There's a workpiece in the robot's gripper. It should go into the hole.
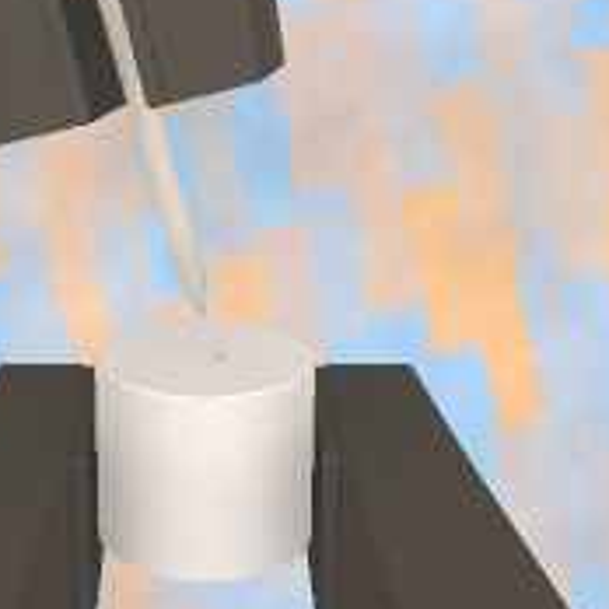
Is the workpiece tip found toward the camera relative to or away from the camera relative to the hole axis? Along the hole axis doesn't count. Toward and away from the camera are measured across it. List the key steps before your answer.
Tip at (203, 315), hole at (205, 356)
Gap along the axis ≈ 0.2 mm
Pushed straight in, it lands at (203, 317)
Its miss has a component of 38.9 px away from the camera
Scale that way ≈ 4.04 px/mm
Offset = 38.9 / 4.04 = 9.6 mm
Answer: Away

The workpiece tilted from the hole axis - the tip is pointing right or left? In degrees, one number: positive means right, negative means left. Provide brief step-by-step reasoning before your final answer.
Tip at (203, 315)
20 mm back along its center line: (142, 101)
If it were straight, that would be at (203, 94)
The difference has a component of 61.1 px left
At about 11.66 px/mm, that's 61.1 / 11.66 = 5.2 mm
Its tail end leans asin(5.2 / 20) = 15° that way, so its tip points right
Answer: 15

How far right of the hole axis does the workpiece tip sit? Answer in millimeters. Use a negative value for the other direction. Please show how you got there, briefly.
Tip at (203, 315), hole at (205, 356)
Gap along the axis ≈ 0.2 mm
Pushed straight in, it lands at (203, 317)
Its miss has a component of 2.4 px left
Scale that way ≈ 11.6 px/mm
Offset = 2.4 / 11.6 = 0.2 mm
Answer: -0.2

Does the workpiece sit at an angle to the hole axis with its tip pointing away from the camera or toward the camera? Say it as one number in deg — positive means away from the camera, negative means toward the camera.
-1
